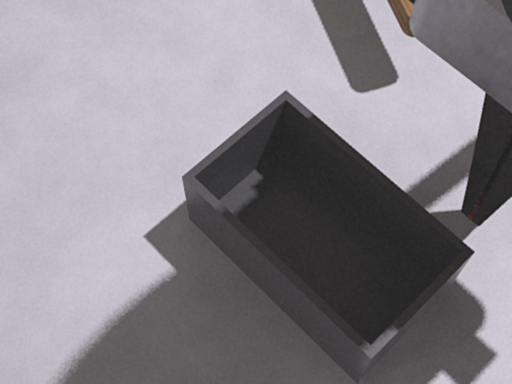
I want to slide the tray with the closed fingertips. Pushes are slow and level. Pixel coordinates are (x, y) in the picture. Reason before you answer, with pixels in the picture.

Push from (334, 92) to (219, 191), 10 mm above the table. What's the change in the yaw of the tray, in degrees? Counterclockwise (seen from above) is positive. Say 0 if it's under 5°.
Center of mass: (320, 238)
Looking along the push, its line passes 55 mm right of the center of mass.
Pushing on the right turns it counterclockwise.
Answer: 38
